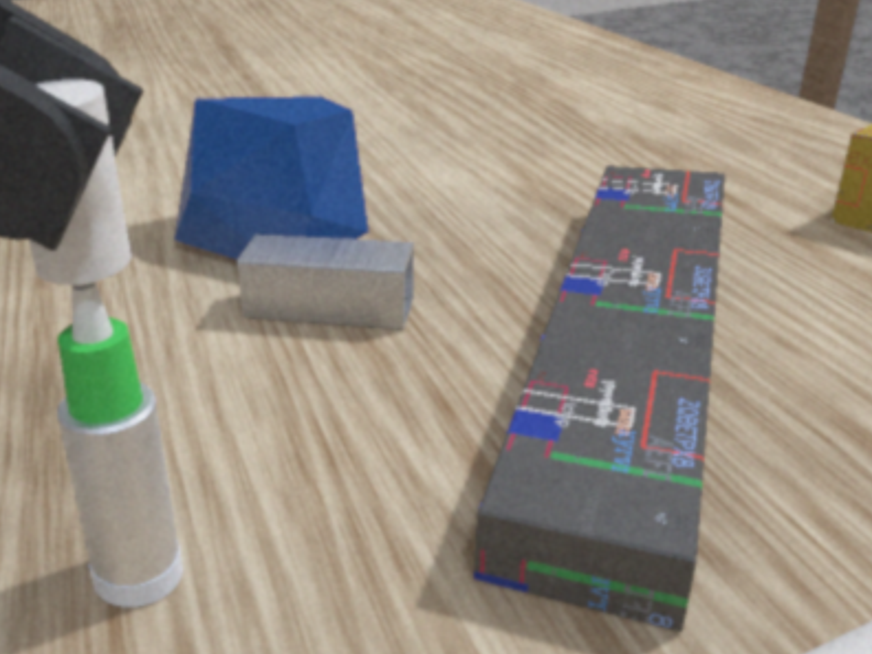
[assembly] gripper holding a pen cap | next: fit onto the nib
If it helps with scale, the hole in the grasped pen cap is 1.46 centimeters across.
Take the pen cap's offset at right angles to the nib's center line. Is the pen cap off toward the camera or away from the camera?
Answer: away from the camera

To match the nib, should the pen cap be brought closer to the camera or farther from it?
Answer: Closer

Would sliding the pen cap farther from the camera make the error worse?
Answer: Yes

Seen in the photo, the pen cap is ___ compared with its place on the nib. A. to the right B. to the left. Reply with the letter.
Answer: A
